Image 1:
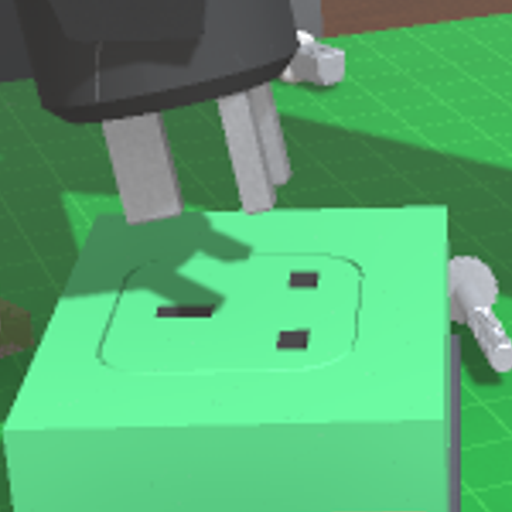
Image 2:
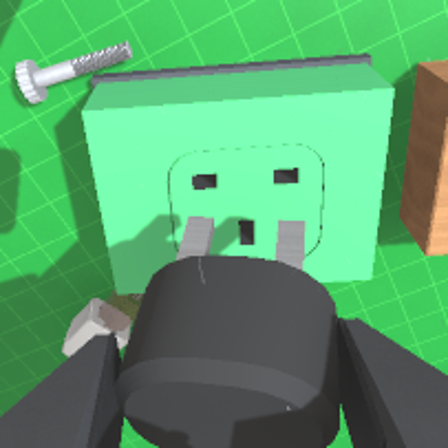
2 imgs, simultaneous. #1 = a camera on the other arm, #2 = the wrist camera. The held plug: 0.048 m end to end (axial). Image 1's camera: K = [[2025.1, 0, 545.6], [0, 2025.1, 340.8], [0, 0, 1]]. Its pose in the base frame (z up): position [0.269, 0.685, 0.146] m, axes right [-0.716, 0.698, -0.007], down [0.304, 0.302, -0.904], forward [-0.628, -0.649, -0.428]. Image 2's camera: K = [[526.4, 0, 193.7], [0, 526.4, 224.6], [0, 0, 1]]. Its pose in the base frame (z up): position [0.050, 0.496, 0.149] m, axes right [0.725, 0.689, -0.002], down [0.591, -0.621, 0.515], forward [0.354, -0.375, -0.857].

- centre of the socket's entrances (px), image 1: [235, 310]
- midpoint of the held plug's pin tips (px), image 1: [206, 208]
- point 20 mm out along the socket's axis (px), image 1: [225, 185]
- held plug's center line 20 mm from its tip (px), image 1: [174, 75]
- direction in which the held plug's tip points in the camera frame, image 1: [0.20, 0.95, 0.24]
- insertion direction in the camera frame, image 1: [0.01, 0.90, 0.43]
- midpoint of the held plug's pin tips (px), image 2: [247, 251]
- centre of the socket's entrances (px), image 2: [246, 209]
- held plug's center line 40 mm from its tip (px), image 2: [226, 390]
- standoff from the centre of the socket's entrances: 16.0 mm
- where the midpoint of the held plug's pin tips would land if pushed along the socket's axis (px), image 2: [242, 219]
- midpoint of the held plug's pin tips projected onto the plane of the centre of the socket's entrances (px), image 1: [215, 307]
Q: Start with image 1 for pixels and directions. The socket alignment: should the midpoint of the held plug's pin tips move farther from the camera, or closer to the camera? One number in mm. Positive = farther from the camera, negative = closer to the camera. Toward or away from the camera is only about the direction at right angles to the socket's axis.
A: -1.5
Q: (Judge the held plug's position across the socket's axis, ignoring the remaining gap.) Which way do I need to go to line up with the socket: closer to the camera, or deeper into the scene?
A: Closer to the camera.
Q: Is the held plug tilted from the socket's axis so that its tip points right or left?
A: right
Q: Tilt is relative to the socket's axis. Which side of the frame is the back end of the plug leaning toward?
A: Left
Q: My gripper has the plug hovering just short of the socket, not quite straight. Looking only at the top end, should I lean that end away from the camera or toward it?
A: Toward the camera.
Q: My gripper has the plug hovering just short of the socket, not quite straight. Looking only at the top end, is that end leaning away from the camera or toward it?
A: Away from the camera.
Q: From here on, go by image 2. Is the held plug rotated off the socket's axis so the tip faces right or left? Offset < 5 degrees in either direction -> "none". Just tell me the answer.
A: right
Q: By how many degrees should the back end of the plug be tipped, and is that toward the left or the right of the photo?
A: 12°, toward the right.
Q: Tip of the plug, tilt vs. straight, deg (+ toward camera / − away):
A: 9°
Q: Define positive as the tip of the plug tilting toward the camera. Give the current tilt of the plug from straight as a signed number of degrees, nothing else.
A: 9
